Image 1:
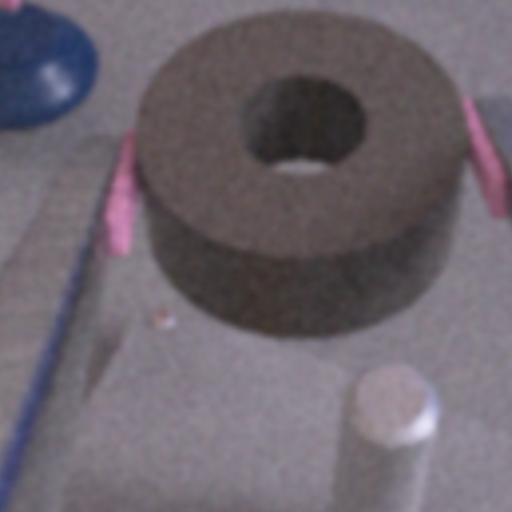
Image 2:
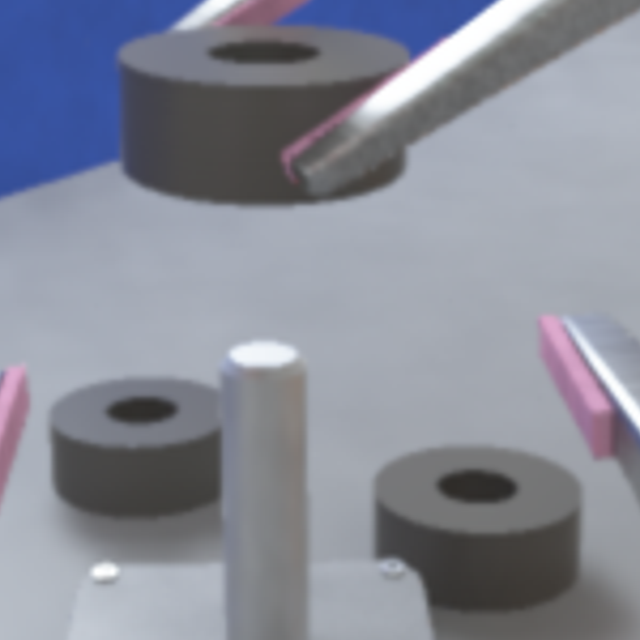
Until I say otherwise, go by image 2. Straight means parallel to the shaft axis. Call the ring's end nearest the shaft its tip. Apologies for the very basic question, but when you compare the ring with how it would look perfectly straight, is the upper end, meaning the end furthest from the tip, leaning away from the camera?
No
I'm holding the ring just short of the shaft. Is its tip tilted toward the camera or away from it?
Away from the camera.
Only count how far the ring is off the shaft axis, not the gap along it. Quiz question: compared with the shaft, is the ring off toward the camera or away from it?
Toward it
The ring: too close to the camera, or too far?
Too close
